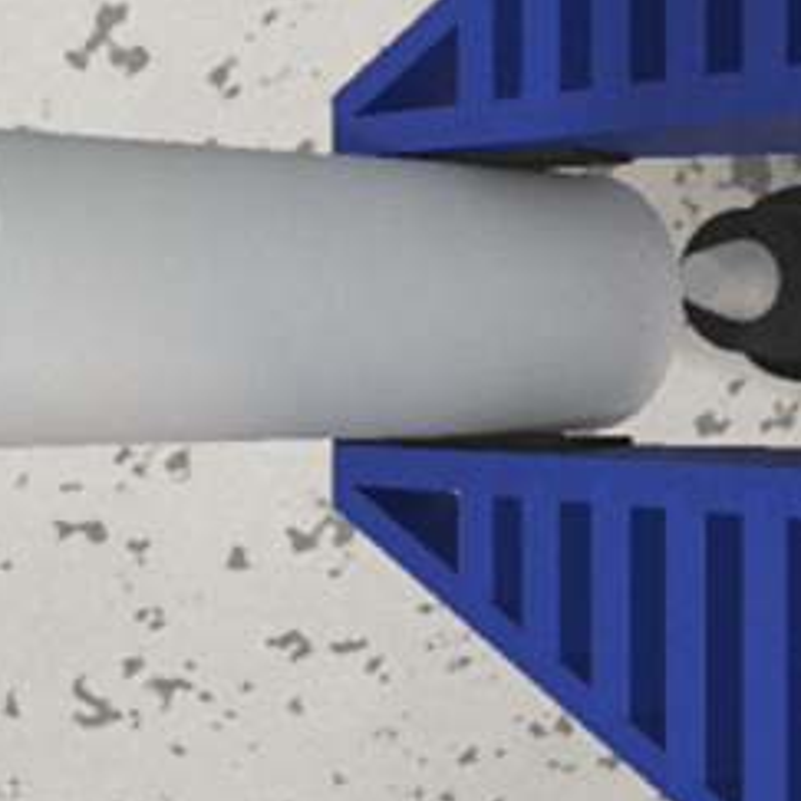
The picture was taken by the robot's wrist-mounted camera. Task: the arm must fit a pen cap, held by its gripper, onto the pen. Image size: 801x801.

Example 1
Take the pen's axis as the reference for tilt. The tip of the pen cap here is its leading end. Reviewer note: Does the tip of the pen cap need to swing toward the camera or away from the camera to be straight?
The tip needs to swing 16° away from the camera.
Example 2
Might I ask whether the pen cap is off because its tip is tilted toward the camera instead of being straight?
Yes
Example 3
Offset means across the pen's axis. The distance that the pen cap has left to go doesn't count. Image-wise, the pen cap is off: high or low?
Low
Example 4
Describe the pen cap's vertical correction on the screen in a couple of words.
Move it up
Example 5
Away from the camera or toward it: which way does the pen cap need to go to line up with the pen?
toward
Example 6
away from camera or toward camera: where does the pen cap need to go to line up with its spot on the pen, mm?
toward camera, 0.7 mm
